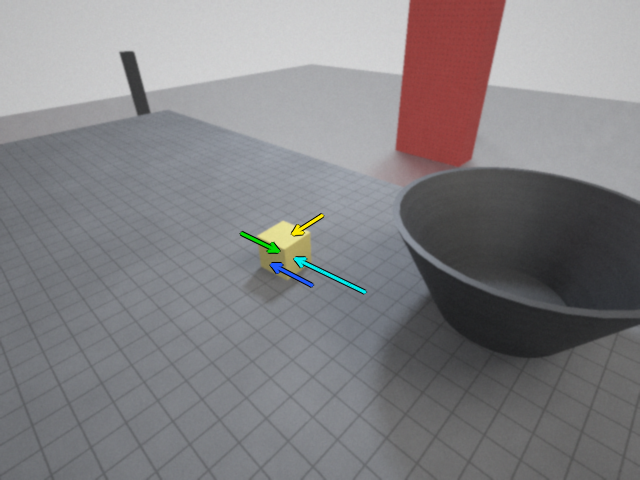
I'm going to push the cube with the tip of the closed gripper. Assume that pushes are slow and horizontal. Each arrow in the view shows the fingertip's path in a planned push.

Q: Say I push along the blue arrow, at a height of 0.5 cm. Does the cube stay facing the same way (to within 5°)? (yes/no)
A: no

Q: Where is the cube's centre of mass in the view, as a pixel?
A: (285, 249)
